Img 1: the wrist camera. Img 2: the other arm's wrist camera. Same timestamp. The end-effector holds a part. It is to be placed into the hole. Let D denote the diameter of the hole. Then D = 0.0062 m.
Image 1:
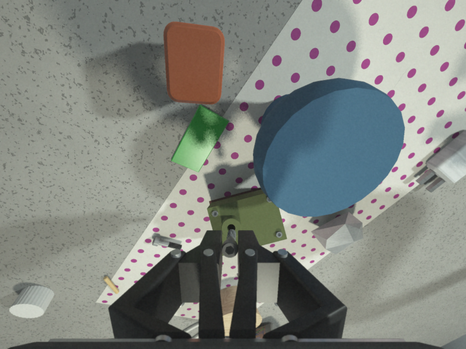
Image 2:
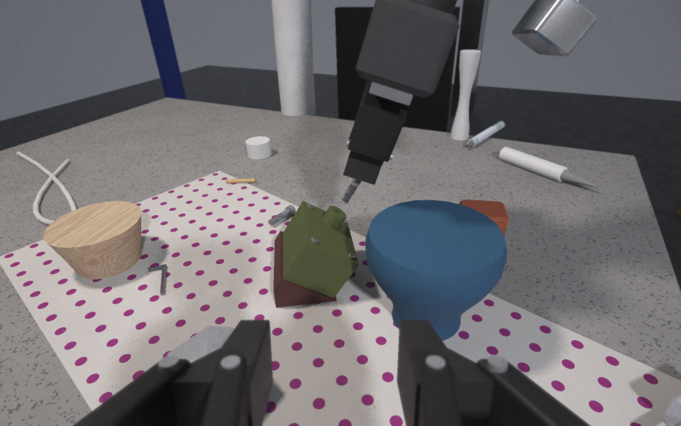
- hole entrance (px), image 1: (231, 228)
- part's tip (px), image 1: (231, 233)
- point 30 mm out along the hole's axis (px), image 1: (230, 241)
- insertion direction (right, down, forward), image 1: [0.01, -0.01, 1.00]
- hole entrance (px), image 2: (338, 211)
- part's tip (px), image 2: (344, 201)
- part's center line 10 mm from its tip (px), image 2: (351, 189)
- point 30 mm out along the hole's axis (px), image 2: (359, 179)
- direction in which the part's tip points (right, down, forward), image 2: [-0.50, 0.79, 0.36]
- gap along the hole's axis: 10 mm
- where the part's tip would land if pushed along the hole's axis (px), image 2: (337, 211)
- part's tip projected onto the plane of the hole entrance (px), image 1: (232, 229)
